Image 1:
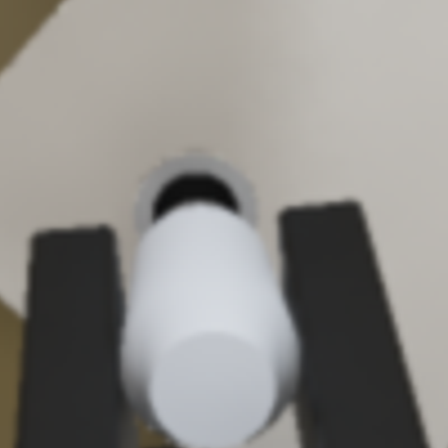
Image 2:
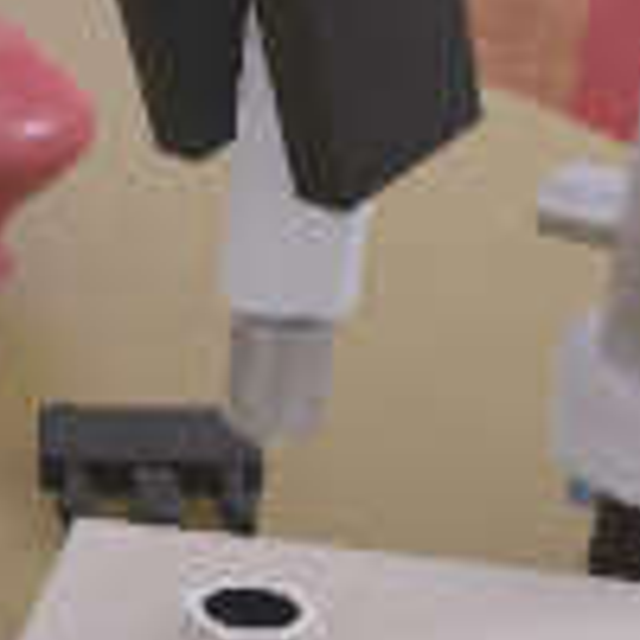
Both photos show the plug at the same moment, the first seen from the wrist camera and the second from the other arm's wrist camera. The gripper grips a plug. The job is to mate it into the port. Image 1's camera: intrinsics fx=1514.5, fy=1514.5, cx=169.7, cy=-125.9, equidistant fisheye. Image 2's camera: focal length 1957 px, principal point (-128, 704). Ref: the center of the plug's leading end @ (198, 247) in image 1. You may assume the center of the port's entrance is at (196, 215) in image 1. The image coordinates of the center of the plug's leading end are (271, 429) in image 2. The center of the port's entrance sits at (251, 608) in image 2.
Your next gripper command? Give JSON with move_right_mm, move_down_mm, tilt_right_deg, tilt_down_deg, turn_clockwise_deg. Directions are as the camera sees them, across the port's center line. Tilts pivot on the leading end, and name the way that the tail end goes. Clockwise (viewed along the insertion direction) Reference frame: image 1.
{"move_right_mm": 0.1, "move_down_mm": 0.1, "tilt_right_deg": 0, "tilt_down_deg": 1, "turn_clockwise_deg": 0}
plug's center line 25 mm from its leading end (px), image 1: (203, 299)
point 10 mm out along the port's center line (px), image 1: (197, 230)
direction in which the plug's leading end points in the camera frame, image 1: [0.00, 0.06, 1.00]
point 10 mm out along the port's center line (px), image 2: (260, 524)
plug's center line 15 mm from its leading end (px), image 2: (288, 287)
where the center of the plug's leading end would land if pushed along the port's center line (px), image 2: (251, 608)
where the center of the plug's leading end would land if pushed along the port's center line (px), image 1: (195, 214)
